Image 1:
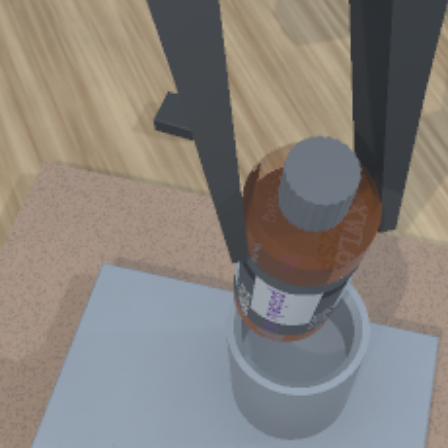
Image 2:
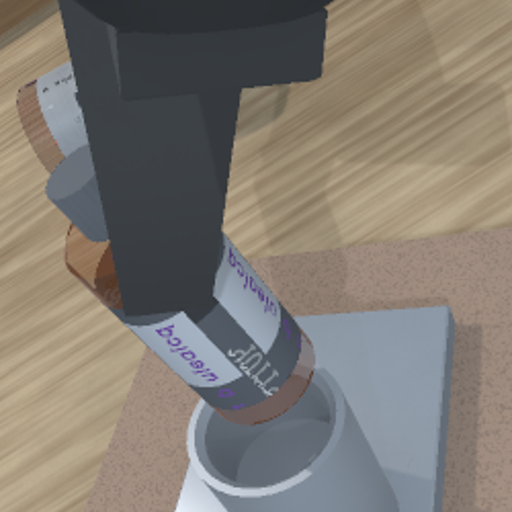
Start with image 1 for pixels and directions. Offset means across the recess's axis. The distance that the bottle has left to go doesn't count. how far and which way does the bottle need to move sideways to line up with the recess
4.7 mm right
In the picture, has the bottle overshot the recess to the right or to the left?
It has overshot to the left.
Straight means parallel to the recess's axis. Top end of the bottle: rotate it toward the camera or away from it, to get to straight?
Away
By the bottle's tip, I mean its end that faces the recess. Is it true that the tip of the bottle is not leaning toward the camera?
Yes
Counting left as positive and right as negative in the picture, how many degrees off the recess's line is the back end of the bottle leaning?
-4°
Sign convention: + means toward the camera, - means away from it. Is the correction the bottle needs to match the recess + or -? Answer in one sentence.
The correction is +.
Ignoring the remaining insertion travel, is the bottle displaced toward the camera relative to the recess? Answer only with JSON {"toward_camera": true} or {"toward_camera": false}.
{"toward_camera": false}
